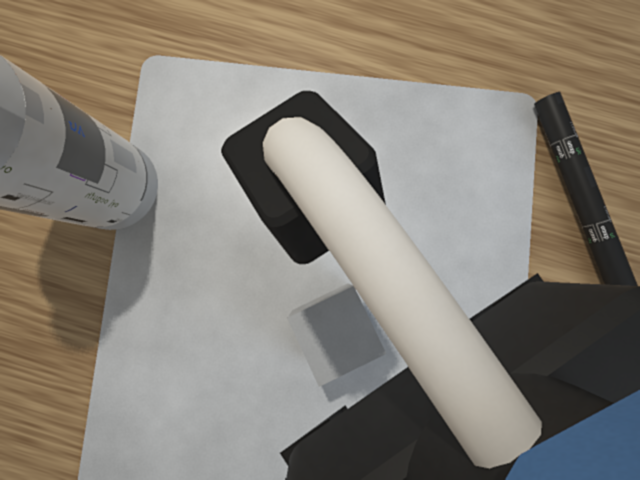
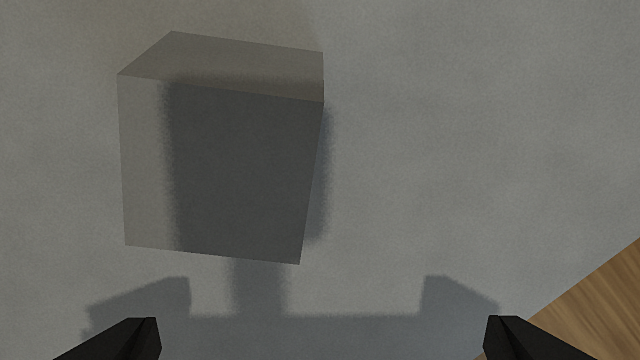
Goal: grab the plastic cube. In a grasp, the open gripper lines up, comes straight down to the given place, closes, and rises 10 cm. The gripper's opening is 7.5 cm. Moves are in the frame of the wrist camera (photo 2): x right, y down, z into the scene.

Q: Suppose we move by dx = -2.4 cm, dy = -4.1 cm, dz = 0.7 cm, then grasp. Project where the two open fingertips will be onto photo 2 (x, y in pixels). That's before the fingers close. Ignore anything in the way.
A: (71, 154) and (378, 152)

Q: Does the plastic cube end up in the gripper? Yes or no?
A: Yes

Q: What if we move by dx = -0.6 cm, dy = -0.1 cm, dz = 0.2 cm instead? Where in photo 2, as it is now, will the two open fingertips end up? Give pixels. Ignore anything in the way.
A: (136, 327) and (456, 325)

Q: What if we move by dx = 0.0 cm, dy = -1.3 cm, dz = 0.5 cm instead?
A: (166, 271) and (477, 269)

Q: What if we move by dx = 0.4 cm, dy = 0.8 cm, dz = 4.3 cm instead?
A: (216, 316) and (452, 314)
